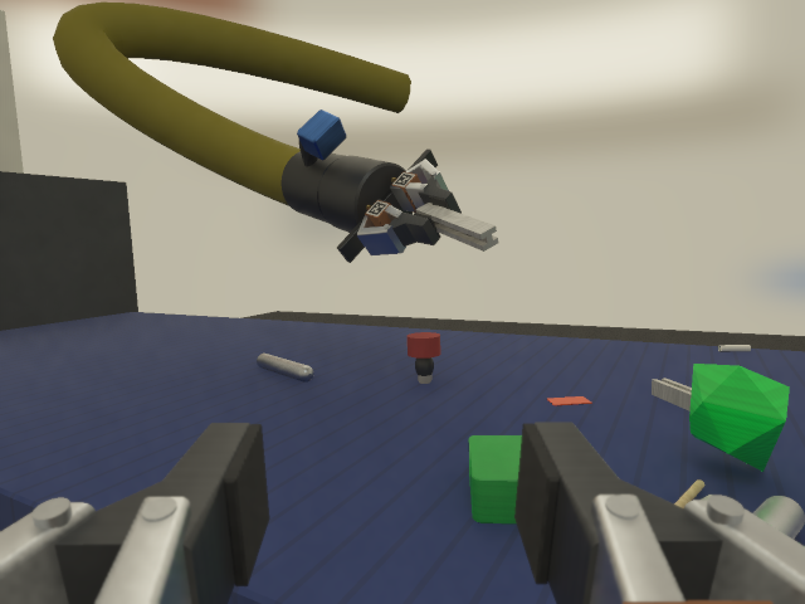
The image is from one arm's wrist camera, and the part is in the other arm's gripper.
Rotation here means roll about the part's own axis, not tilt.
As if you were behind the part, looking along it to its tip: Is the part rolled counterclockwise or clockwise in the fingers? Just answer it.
Counterclockwise
